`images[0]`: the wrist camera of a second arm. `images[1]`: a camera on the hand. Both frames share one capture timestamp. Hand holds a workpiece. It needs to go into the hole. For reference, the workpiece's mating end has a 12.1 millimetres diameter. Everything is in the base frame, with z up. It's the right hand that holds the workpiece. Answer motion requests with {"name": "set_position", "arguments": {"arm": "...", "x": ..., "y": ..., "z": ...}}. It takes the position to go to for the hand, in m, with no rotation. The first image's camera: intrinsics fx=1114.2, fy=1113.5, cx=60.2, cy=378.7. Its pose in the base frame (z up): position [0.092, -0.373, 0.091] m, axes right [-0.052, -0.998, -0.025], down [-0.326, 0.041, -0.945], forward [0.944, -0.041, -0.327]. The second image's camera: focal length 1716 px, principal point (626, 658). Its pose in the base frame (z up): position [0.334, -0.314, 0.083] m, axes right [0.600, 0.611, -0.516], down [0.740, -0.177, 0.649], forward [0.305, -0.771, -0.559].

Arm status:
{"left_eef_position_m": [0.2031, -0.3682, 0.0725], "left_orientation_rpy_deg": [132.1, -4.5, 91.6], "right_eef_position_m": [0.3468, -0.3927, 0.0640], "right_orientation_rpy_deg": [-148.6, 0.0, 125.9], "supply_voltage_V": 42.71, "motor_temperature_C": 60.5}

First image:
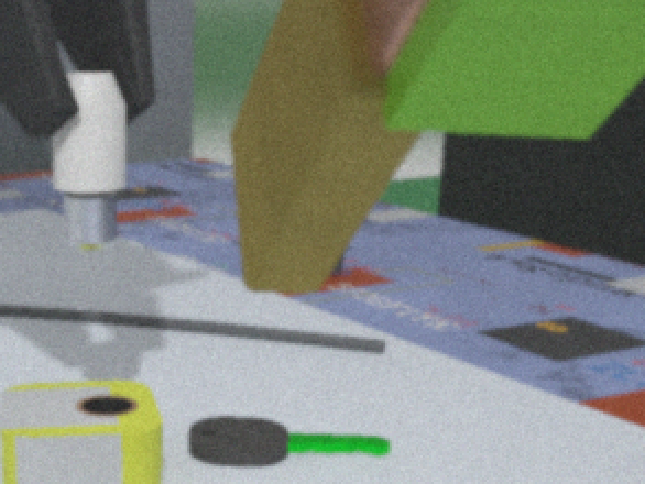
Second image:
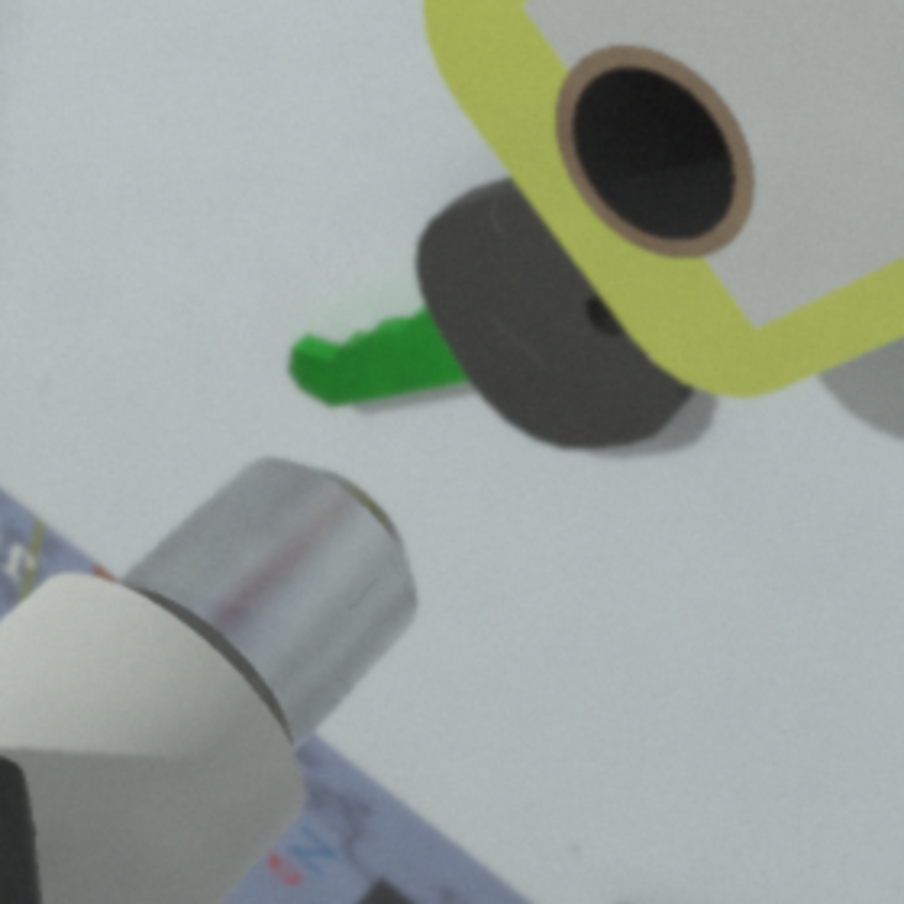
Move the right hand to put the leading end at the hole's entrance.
{"name": "set_position", "arguments": {"arm": "right", "x": 0.3442, "y": -0.3958, "z": 0.0250}}
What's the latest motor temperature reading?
60.5 C
